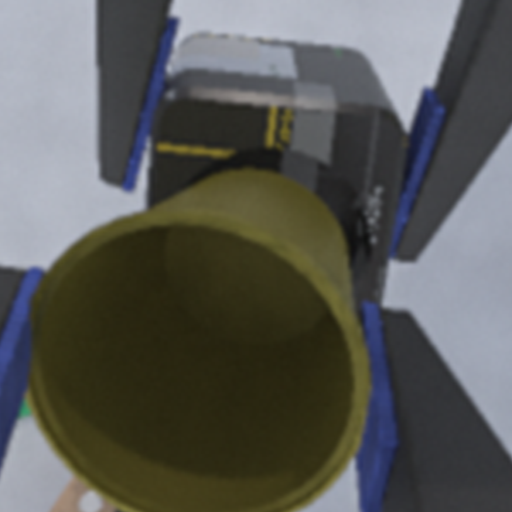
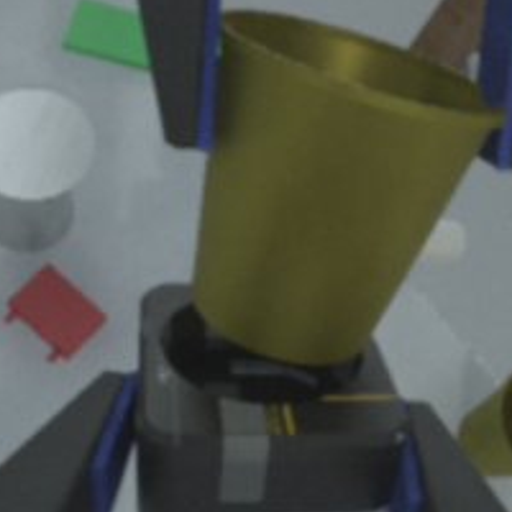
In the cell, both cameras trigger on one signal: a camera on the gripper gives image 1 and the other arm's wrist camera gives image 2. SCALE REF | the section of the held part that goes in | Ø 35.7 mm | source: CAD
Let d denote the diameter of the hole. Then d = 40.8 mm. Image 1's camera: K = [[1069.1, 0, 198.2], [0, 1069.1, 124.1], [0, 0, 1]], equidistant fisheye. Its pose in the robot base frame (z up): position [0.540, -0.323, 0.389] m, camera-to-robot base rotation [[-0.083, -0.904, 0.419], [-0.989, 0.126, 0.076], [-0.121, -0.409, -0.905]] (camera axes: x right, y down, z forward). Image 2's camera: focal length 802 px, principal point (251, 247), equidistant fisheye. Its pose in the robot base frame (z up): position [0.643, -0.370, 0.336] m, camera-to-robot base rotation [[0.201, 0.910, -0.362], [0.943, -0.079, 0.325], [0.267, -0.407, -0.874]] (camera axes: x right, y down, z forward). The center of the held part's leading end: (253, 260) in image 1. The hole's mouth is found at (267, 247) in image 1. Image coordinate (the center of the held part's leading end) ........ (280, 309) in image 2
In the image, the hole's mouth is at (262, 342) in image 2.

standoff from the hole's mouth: 7.9 mm
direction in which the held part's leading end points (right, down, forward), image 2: [-0.26, 0.87, 0.42]
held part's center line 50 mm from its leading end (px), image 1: (190, 379)
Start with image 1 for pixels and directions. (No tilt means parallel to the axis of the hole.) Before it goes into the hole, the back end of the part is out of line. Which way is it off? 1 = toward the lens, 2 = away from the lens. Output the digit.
1
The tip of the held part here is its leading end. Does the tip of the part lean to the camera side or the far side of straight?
It leans to the far side, by 2°.
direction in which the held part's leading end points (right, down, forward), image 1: [0.23, -0.23, 0.95]
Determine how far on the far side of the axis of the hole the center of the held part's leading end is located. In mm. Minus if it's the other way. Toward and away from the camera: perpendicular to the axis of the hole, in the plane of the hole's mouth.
-0.5
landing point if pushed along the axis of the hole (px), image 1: (253, 245)
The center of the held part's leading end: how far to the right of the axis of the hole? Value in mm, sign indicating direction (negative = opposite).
-2.9
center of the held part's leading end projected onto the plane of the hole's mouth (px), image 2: (276, 343)
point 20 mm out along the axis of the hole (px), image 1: (269, 289)
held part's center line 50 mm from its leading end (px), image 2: (361, 63)
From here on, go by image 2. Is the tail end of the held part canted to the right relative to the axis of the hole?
yes
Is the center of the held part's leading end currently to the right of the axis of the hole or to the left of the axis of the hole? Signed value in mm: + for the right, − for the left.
2.9
